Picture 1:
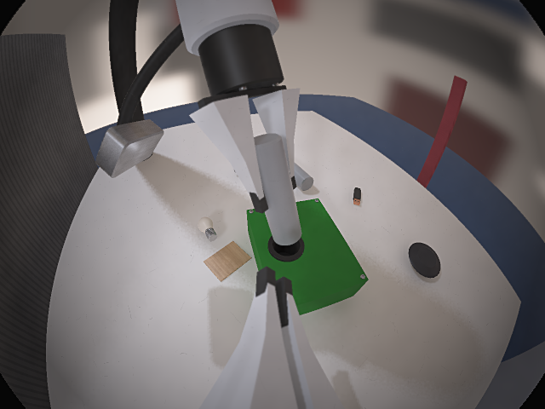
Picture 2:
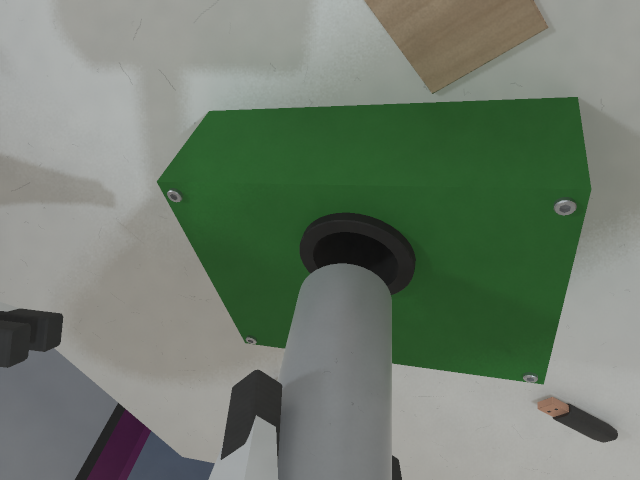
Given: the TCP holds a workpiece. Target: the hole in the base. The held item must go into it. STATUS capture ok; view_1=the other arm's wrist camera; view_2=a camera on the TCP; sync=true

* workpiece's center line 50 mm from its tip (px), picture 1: (277, 196)
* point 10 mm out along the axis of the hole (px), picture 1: (287, 238)
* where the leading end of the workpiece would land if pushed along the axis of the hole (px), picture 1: (286, 244)
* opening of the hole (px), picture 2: (354, 262)
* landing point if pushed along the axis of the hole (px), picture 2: (355, 262)
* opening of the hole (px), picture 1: (286, 244)
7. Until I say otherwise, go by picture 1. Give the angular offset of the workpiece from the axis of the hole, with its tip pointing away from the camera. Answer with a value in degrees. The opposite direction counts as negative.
-4.1
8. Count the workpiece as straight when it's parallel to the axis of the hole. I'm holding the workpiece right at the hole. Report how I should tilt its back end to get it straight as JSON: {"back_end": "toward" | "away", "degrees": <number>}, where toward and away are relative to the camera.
{"back_end": "toward", "degrees": 4.1}
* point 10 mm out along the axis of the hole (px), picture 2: (348, 285)
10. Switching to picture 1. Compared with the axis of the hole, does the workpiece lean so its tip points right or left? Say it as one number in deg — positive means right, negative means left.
16.4
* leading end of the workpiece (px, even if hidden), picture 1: (287, 235)
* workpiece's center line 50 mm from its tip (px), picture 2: (328, 430)
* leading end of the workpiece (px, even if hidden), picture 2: (345, 297)
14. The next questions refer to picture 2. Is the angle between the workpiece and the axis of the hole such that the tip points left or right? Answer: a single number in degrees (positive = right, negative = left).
-5.7
